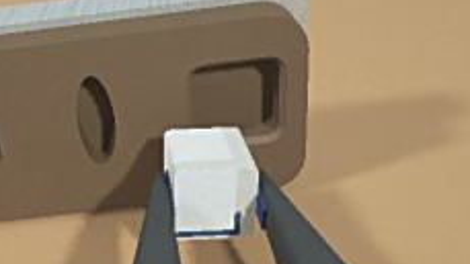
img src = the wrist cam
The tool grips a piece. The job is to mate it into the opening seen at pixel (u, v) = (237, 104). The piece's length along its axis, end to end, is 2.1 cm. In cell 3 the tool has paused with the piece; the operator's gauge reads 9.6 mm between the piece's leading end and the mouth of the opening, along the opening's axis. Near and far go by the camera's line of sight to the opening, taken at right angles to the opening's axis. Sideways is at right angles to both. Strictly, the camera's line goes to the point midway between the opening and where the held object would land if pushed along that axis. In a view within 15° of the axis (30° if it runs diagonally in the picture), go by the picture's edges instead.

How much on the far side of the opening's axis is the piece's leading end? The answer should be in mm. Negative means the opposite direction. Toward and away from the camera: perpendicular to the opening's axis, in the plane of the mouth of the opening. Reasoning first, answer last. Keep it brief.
Leading end at (201, 161), opening at (237, 104)
Gap along the axis ≈ 9.6 mm
Pushed straight in, it lands at (195, 142)
Its miss has a component of 22.5 px away from the camera
Scale that way ≈ 3.05 px/mm
Offset = 22.5 / 3.05 = 7.4 mm
Answer: 7.4
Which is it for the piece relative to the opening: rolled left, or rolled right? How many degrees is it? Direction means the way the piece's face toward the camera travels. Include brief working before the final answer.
Across its leading end, its midline runs from (164, 163) to (238, 159)
Matched to the opening, that would run from (164, 166) to (238, 157)
So it's rolled about 5° right
Answer: 5 degrees right
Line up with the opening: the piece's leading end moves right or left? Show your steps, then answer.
Leading end at (201, 161), opening at (237, 104)
Gap along the axis ≈ 9.6 mm
Pushed straight in, it lands at (195, 142)
Its miss has a component of 51.5 px left
Scale that way ≈ 3.66 px/mm
Offset = 51.5 / 3.66 = 14.1 mm
Answer: Right
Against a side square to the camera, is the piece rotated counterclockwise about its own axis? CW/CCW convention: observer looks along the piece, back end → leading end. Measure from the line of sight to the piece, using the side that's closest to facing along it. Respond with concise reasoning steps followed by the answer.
Across its leading end, its midline runs from (164, 163) to (238, 159)
Square to the camera, that would run from (165, 172) to (237, 150)
So it's rolled about 17° clockwise
Answer: No
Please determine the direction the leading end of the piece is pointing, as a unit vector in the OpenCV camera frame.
[-0.02, -0.45, 0.89]
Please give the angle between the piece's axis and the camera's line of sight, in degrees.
32
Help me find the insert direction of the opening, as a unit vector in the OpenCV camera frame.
[-0.03, -0.50, 0.87]
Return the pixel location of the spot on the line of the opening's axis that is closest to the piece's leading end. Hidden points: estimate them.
(244, 122)
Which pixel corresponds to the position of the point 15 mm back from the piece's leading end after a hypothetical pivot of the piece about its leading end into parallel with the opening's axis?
(210, 194)
